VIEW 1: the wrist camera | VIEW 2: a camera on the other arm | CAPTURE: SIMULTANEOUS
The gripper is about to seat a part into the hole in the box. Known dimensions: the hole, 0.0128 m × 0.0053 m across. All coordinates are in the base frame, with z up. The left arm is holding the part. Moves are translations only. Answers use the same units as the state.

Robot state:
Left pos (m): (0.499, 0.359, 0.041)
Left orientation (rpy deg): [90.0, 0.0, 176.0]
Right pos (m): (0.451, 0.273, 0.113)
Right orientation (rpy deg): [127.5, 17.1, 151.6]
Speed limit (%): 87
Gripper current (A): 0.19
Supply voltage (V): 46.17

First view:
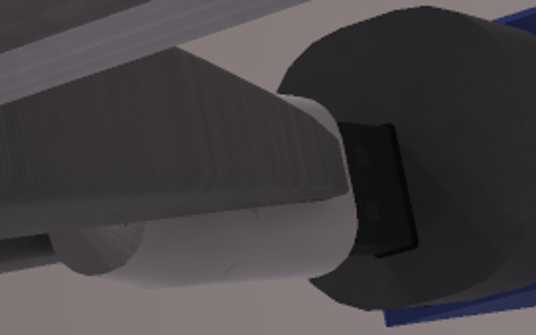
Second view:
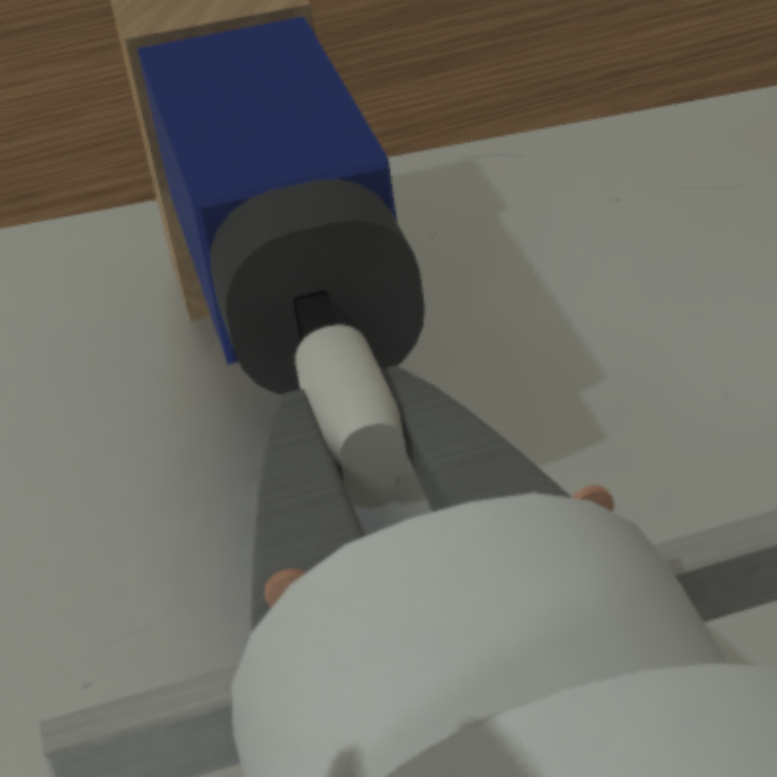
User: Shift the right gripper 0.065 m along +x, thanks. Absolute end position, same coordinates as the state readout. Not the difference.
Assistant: (0.516, 0.273, 0.113)
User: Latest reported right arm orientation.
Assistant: [127.5, 17.1, 151.6]
